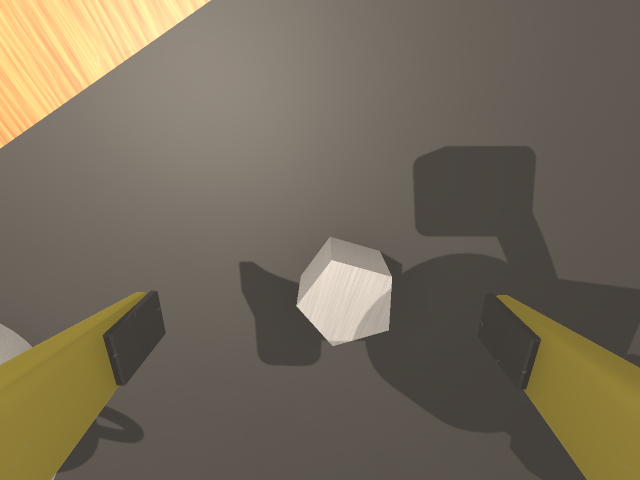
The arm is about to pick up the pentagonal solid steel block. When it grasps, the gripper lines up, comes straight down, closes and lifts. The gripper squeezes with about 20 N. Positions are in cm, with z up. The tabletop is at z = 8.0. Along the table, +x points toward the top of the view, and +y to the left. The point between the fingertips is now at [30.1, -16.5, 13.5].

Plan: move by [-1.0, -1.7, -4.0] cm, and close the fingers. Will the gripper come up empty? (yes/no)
no

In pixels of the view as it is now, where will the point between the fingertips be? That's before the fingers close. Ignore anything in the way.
[357, 284]

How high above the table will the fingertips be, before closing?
1.5 cm

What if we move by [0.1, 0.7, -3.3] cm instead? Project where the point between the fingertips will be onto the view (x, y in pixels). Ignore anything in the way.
[304, 268]

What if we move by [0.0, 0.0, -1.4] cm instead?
[321, 291]

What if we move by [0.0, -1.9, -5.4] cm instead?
[359, 252]

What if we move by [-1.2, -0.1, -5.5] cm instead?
[324, 272]
